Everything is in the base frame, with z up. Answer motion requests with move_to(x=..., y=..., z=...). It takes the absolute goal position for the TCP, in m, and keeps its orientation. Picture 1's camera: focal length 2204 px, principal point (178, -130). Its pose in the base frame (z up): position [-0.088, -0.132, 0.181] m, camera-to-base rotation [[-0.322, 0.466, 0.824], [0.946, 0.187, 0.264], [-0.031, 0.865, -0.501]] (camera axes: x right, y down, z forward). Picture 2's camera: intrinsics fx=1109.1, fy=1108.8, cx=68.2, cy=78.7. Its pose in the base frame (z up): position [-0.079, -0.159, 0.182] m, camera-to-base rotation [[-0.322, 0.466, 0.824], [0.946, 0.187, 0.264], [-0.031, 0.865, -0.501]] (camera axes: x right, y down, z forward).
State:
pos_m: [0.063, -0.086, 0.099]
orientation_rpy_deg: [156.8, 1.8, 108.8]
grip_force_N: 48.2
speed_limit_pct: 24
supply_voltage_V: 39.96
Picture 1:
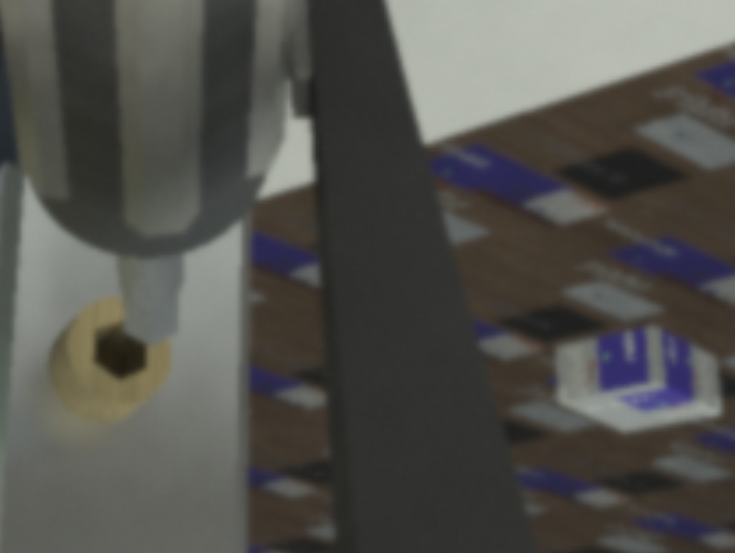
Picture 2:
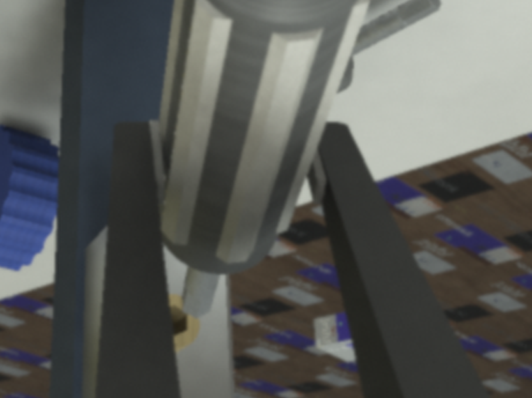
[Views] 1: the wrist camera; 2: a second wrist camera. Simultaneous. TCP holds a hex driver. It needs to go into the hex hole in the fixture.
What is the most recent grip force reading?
48.2 N

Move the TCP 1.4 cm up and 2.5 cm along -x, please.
move_to(x=0.038, y=-0.086, z=0.113)
